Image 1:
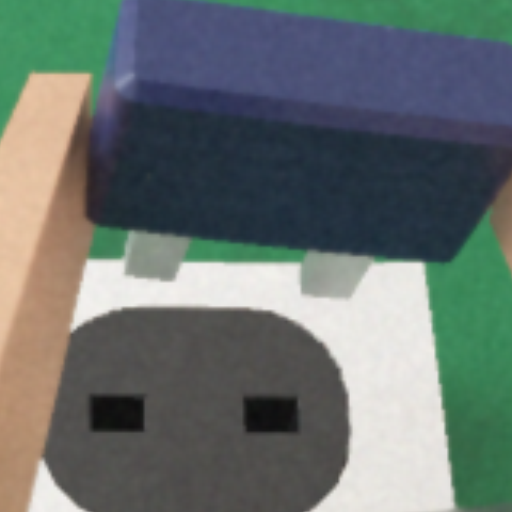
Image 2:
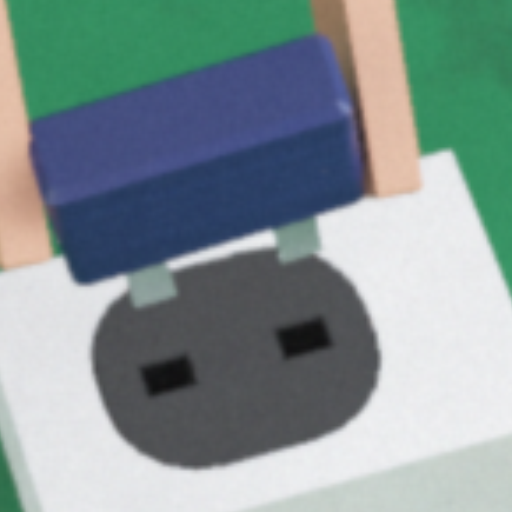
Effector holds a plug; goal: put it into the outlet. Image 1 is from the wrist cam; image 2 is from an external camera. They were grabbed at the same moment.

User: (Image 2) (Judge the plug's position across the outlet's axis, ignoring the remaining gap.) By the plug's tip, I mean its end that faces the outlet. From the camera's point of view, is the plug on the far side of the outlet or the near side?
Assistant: The near side

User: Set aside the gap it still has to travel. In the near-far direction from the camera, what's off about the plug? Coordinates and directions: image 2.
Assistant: It's too near the camera.

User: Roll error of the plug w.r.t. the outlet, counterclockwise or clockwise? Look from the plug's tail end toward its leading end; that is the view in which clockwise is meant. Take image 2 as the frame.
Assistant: clockwise

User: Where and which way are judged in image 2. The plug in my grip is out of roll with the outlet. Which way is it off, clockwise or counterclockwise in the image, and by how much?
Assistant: Clockwise, by 2°.

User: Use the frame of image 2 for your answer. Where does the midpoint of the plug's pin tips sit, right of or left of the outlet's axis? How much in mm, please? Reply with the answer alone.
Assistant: 1.5 mm left

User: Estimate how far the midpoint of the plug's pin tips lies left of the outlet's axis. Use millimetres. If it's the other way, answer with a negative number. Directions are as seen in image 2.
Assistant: 1.5

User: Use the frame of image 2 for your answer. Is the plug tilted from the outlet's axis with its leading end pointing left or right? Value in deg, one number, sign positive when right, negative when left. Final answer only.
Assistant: 7

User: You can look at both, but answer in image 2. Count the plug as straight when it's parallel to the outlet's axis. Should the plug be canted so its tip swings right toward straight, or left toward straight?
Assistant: Left

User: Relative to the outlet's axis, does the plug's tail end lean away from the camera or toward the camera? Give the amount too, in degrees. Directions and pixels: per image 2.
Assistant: 2 deg toward

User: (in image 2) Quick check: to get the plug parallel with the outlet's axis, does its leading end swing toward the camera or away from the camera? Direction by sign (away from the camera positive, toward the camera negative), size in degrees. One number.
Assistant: -2
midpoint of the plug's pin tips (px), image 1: x=236, y=277
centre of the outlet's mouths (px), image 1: x=195, y=413
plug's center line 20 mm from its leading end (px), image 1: x=277, y=190
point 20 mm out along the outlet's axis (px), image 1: x=207, y=352
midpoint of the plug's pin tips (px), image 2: x=226, y=269
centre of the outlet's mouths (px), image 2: x=235, y=355
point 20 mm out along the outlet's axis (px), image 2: x=236, y=292
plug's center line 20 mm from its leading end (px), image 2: x=207, y=201
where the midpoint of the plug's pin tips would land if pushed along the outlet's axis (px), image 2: x=226, y=379
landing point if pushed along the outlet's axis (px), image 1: x=213, y=392
